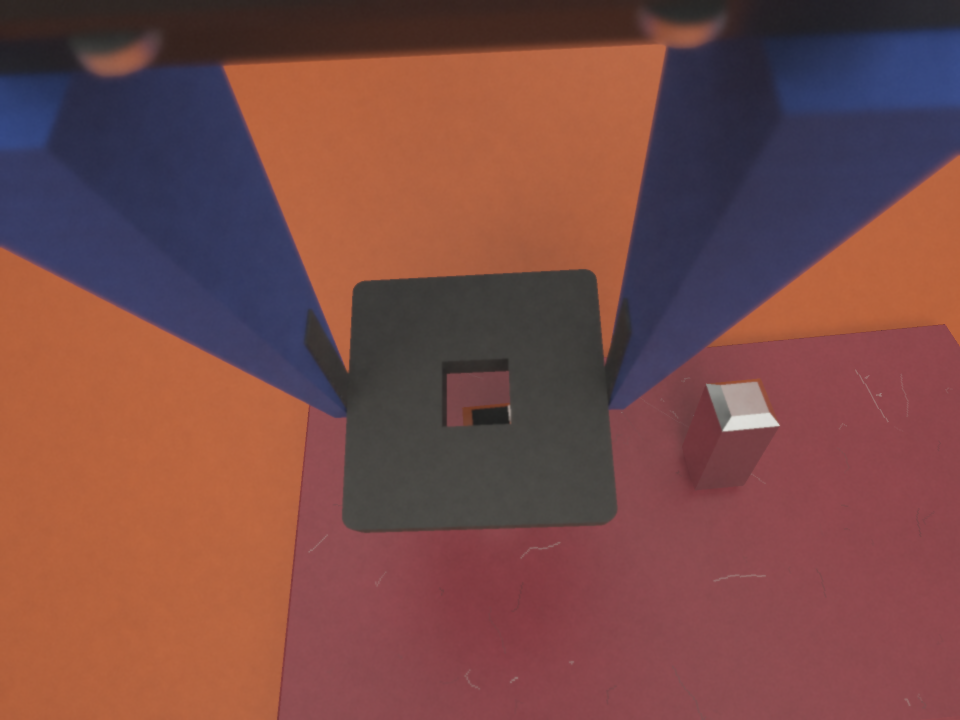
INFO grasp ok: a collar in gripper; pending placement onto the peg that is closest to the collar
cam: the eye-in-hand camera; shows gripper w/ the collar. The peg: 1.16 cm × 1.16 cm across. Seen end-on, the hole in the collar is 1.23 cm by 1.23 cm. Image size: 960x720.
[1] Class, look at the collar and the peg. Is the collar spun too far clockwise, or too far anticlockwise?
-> clockwise

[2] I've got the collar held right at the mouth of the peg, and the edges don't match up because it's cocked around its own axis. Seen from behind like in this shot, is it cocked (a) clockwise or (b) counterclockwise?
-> a

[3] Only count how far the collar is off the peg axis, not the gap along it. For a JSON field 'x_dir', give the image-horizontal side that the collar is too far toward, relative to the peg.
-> left

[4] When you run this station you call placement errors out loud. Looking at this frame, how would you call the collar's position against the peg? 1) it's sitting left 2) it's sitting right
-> 1

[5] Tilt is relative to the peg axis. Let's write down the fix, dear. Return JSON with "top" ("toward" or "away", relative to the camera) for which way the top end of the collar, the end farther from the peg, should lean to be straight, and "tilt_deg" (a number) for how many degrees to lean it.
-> {"top": "away", "tilt_deg": 17}

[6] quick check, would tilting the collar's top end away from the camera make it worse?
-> no

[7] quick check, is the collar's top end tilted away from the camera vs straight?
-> no

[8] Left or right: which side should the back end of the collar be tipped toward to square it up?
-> Right

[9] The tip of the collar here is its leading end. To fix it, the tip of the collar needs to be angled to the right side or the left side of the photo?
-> It needs to be angled to the left side.
